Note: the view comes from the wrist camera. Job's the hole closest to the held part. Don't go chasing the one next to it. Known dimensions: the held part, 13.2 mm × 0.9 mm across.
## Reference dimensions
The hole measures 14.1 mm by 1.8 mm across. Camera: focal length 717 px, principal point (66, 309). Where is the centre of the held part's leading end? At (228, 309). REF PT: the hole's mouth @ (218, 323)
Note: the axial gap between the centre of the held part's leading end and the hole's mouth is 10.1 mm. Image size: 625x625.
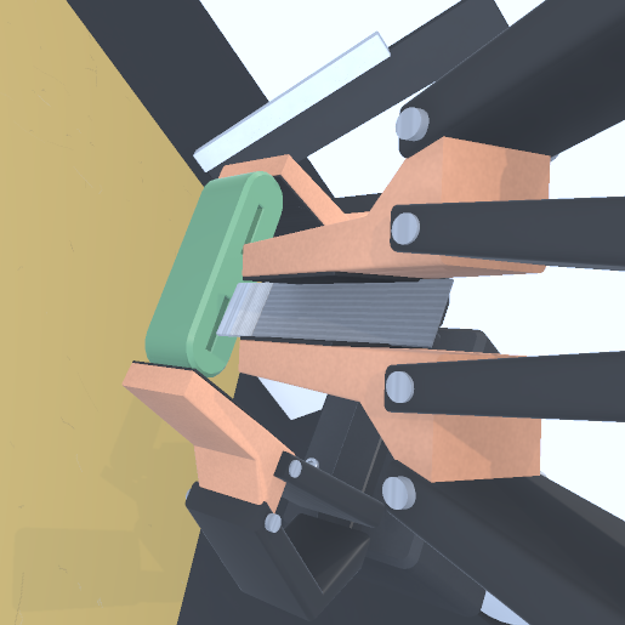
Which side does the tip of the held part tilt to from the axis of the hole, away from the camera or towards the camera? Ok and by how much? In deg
0°

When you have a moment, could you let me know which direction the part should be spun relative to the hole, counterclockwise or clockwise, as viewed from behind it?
Counterclockwise

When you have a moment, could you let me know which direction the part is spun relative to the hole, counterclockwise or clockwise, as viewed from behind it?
Clockwise
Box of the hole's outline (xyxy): [206, 296, 230, 351]
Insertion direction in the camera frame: [-0.56, -0.01, 0.83]

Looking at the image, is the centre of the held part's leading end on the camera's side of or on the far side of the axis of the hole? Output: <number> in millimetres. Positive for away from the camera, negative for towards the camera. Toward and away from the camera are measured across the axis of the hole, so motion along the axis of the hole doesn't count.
-7.6
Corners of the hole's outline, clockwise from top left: (225, 296), (230, 299), (211, 351), (206, 348)

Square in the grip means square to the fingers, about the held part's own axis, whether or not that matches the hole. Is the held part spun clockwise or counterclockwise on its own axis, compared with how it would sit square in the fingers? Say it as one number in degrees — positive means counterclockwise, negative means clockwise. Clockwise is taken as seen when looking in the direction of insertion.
-29
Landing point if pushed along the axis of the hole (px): (196, 308)
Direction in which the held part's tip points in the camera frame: [-0.56, -0.01, 0.83]

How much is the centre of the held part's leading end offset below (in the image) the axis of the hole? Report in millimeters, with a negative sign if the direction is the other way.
-3.4

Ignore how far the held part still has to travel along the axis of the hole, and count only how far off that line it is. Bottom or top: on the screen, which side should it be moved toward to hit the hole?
bottom
